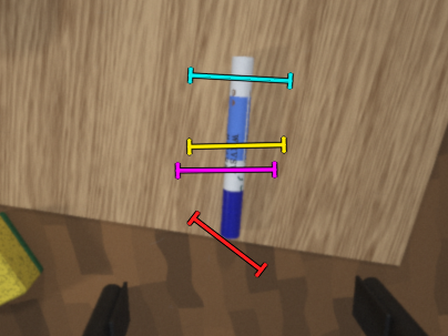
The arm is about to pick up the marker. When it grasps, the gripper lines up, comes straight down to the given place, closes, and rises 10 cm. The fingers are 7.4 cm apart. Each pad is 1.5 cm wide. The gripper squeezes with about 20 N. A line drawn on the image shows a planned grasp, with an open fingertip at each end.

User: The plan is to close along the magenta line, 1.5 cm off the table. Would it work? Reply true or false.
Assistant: false
